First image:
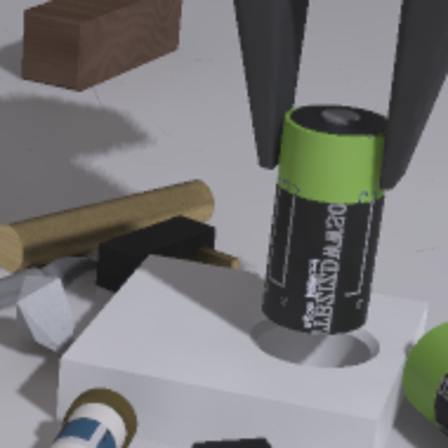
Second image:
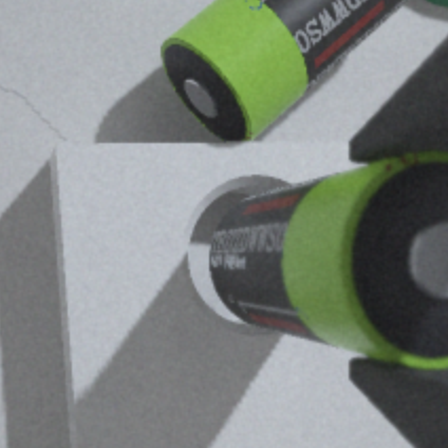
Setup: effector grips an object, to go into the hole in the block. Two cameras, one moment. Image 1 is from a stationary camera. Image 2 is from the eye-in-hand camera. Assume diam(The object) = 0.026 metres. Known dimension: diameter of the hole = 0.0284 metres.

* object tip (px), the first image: (314, 314)
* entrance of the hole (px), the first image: (314, 340)
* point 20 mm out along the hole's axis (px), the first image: (324, 266)
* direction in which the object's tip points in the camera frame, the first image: [-0.04, 0.89, 0.46]
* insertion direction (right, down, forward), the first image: [-0.04, 0.89, 0.46]
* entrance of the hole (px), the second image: (259, 255)
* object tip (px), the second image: (273, 260)
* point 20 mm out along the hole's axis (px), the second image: (302, 254)
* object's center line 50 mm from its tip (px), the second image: (439, 260)
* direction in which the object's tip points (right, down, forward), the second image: [-0.32, -0.01, 0.95]
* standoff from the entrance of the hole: 6.9 mm
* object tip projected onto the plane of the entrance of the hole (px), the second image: (259, 260)
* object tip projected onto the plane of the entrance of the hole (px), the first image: (310, 339)

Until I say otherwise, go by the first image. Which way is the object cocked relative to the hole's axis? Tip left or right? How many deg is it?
0 deg

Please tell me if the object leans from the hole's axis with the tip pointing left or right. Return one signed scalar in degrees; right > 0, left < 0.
0
